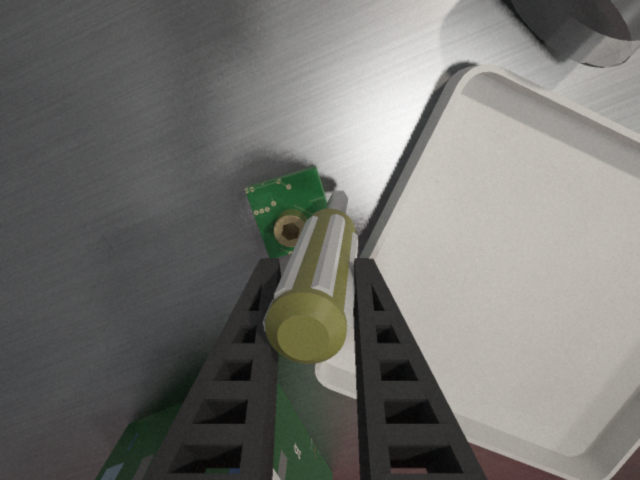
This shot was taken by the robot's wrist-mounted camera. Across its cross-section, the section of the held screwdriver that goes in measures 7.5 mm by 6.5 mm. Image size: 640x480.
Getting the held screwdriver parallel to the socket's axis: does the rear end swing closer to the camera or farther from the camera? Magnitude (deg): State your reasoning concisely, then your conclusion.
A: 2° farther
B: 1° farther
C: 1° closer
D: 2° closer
Tip at [338, 198]
50 mm back along its center line: [327, 244]
If it were straight, that would be at [341, 239]
The difference has a component of 6.8 px farther from the camera
At about 3.34 px/mm, that's 6.8 / 3.34 = 2.0 mm
Its rear end leans asin(2.0 / 50) = 2° that way, so its tip points closer to the camera
Answer: D

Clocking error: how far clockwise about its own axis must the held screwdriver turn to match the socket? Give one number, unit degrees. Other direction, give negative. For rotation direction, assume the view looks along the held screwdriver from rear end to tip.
-17

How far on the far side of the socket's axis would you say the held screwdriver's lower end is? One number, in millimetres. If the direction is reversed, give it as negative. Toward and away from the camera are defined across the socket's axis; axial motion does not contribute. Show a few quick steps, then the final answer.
Tip at [338, 198], socket at [290, 231]
Gap along the axis ≈ 0.4 mm
Pushed straight in, it lands at [338, 198]
Its miss has a component of 39.7 px closer to the camera
Scale that way ≈ 2.42 px/mm
Offset = 39.7 / 2.42 = 16.4 mm
Answer: -16.4
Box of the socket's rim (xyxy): [281, 222, 299, 240]
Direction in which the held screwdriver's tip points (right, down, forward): [0.11, -0.35, 0.93]
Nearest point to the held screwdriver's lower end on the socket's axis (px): [290, 231]
